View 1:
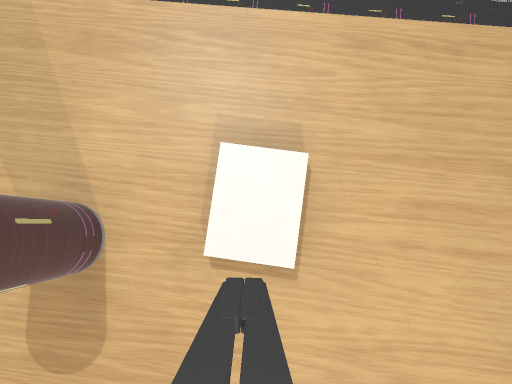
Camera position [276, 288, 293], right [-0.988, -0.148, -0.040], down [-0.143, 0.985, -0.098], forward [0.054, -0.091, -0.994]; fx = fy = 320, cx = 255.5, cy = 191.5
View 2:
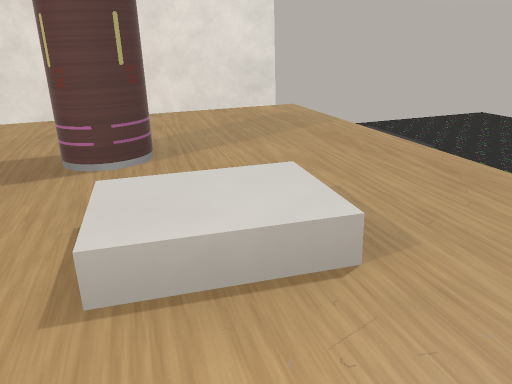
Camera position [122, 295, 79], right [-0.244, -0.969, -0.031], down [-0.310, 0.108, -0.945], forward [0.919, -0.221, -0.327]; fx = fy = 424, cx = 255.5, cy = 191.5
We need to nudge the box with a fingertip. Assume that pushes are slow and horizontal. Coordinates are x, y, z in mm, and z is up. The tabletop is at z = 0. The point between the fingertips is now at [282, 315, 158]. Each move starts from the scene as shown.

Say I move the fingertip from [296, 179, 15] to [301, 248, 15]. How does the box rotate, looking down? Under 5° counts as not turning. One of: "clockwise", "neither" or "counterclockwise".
counterclockwise

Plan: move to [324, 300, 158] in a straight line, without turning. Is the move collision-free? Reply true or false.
true

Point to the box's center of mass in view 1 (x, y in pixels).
[257, 204]

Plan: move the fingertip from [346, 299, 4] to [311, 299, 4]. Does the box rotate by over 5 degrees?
Yes

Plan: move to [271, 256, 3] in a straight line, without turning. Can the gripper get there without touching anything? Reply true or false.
false

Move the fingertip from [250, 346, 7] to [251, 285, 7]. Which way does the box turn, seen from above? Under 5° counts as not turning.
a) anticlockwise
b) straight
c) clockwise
a

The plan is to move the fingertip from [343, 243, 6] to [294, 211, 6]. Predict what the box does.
It slides, and turns clockwise by about 35° (seen from above).

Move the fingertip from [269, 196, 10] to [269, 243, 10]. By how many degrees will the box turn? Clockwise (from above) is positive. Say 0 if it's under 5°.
7

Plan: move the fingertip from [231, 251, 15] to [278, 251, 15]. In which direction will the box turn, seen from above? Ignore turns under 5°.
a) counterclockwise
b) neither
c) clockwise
a

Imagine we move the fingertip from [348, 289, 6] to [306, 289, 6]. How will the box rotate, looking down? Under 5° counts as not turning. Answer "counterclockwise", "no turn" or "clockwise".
counterclockwise

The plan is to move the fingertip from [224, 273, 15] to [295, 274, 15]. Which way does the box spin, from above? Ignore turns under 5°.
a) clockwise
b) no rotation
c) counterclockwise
b

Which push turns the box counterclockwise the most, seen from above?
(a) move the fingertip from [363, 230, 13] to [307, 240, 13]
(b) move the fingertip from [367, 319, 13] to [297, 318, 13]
(b)

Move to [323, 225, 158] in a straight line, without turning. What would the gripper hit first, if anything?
Nothing
